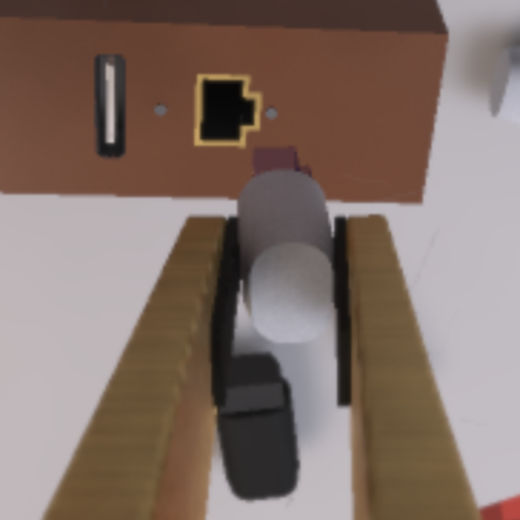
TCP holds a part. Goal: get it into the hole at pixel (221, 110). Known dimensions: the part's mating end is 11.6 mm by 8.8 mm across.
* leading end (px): [274, 180]
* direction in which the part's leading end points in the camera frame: [-0.08, -0.48, 0.87]
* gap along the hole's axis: 21.9 mm
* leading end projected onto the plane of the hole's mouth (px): [267, 110]
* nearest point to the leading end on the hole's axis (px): [224, 180]
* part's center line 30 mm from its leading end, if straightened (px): [286, 299]
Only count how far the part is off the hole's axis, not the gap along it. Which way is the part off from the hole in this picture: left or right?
right
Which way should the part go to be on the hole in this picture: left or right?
left
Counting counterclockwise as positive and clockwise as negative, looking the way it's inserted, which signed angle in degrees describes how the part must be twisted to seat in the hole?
-4.4°
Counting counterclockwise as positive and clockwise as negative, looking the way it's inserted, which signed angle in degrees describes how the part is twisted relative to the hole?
4.4°
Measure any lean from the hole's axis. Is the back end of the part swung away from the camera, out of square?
No
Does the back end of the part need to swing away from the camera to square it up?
Yes
